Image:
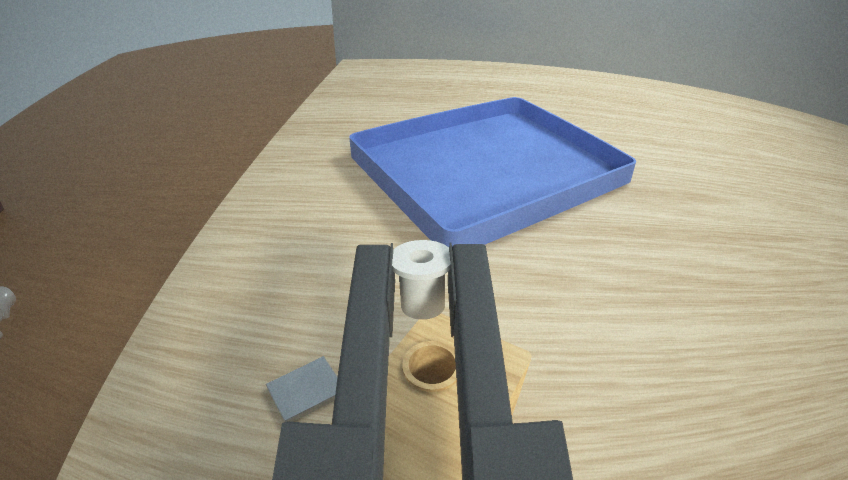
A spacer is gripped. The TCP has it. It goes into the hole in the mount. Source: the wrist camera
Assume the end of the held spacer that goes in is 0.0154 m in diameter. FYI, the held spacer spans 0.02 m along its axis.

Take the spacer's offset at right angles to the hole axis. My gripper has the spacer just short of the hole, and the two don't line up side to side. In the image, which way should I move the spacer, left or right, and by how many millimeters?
Right, 3.5 mm
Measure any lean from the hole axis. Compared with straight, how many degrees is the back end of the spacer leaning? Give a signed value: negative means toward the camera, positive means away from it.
+8.9°
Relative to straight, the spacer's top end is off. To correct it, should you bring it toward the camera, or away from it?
toward
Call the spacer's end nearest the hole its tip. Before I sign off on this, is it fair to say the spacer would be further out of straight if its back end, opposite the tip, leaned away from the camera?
Yes
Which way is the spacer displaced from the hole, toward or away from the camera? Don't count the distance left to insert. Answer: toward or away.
away
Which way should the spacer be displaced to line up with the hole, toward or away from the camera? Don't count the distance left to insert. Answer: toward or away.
toward
